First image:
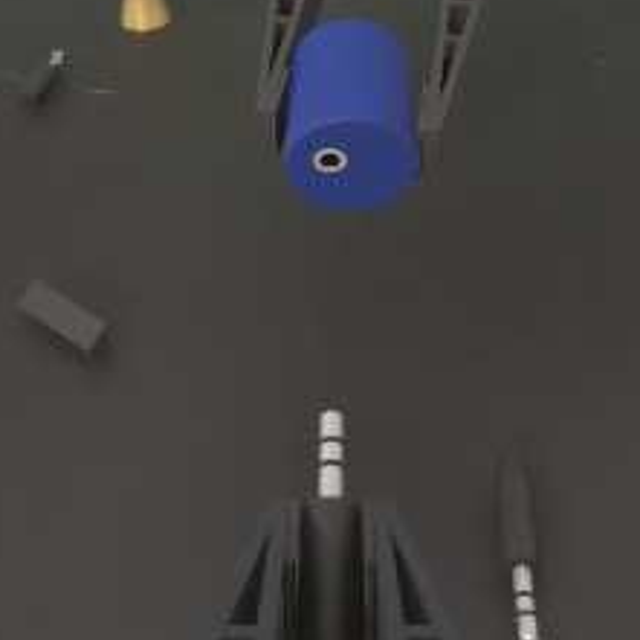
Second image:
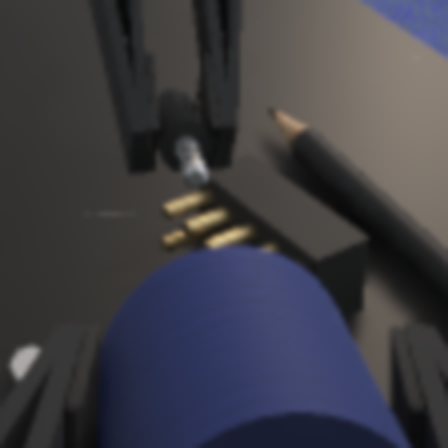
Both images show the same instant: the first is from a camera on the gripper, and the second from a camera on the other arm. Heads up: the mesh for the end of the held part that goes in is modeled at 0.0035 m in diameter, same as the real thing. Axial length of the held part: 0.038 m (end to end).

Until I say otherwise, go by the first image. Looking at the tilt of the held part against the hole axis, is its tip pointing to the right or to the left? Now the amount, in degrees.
0°
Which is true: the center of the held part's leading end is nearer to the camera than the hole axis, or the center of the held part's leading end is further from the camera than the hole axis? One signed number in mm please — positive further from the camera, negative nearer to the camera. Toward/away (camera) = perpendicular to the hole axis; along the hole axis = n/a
0.9
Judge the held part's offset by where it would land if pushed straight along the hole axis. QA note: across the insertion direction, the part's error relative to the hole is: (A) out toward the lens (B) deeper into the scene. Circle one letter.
B
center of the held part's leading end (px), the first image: (331, 414)
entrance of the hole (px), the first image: (329, 160)
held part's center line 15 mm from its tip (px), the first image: (331, 516)
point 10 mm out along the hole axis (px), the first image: (329, 198)
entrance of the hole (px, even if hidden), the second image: (265, 348)
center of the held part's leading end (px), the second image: (196, 178)
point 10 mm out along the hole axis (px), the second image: (249, 304)
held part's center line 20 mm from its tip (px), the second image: (181, 135)
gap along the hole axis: 53.0 mm
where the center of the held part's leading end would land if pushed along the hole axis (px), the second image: (260, 357)
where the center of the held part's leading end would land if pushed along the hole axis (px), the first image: (332, 163)
